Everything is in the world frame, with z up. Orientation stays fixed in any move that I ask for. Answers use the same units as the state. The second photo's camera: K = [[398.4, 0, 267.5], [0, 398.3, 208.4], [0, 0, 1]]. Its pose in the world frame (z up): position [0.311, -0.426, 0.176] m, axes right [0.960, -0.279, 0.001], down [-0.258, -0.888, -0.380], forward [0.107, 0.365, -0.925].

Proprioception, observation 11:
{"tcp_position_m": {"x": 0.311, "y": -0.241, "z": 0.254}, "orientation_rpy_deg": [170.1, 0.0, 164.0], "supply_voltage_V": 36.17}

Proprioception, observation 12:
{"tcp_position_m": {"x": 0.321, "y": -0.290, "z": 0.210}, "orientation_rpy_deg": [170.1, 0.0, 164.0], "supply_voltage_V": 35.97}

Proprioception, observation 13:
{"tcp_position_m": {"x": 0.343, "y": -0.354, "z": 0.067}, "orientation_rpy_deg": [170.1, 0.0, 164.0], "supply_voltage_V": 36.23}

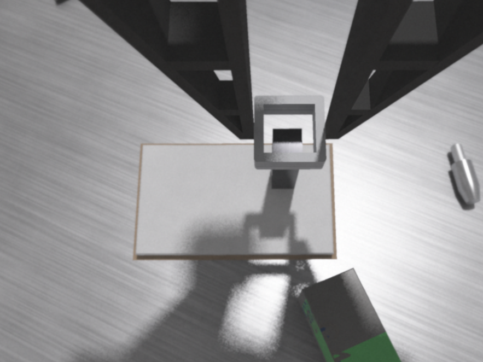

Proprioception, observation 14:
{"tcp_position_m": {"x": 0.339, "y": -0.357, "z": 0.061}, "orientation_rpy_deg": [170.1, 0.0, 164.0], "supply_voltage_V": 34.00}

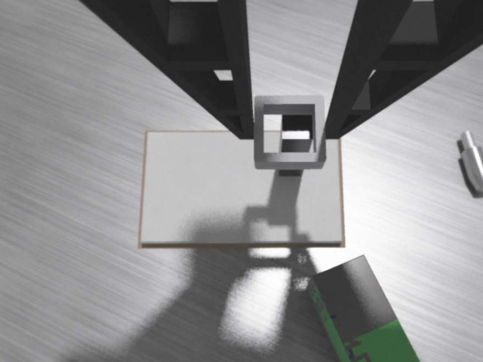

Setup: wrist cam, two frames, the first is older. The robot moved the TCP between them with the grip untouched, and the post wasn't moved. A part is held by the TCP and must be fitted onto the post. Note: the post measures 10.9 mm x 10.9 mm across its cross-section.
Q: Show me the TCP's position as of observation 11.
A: {"x": 0.311, "y": -0.241, "z": 0.254}
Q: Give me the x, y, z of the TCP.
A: {"x": 0.339, "y": -0.357, "z": 0.061}
